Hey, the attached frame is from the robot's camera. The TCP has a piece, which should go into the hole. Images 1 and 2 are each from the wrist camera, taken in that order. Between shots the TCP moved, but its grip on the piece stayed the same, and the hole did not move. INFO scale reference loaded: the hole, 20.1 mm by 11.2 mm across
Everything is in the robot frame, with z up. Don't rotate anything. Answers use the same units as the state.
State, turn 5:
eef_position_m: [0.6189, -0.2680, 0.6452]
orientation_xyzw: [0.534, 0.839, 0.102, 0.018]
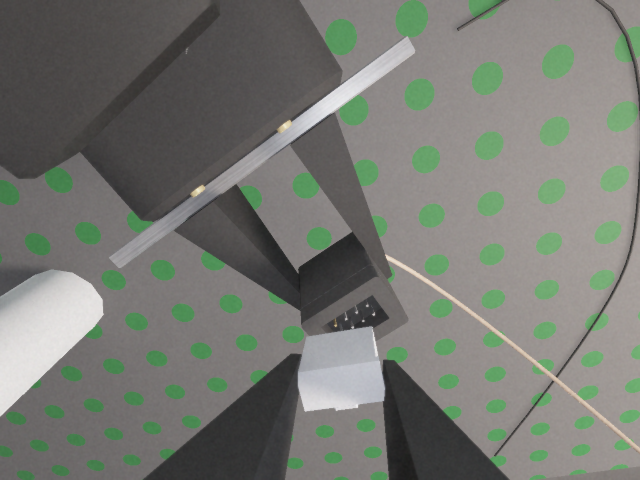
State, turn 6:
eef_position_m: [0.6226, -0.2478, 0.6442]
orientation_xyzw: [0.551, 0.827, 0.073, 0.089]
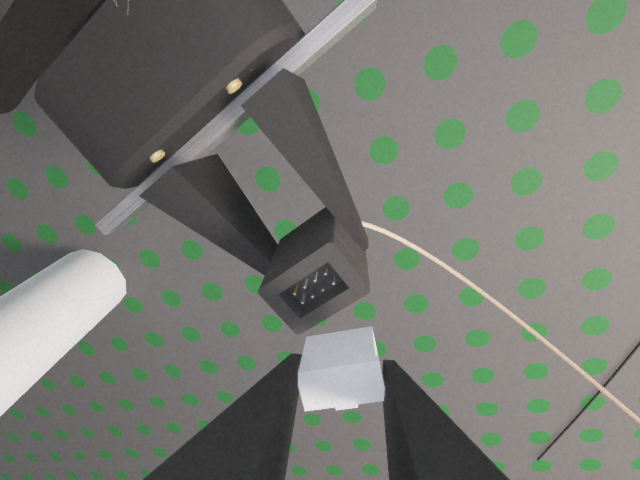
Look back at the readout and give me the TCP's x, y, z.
[0.6226, -0.2478, 0.6442]
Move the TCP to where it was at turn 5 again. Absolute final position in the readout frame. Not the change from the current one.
[0.6189, -0.2680, 0.6452]
